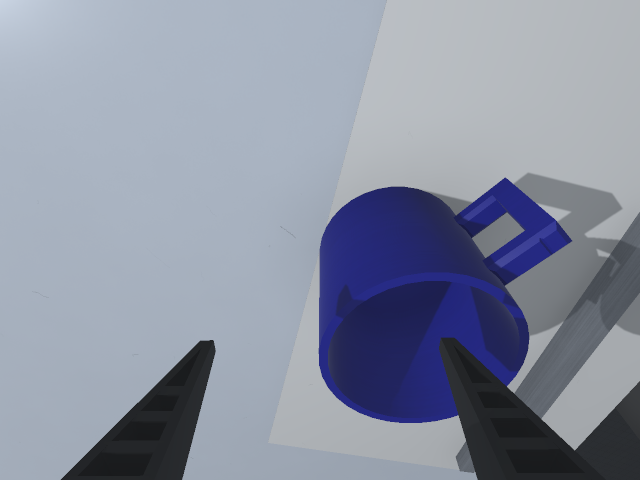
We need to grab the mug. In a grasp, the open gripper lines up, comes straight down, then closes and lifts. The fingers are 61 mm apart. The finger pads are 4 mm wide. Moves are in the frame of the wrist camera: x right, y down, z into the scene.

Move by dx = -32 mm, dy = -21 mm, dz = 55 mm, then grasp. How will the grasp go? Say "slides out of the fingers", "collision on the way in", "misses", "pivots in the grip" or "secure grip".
collision on the way in
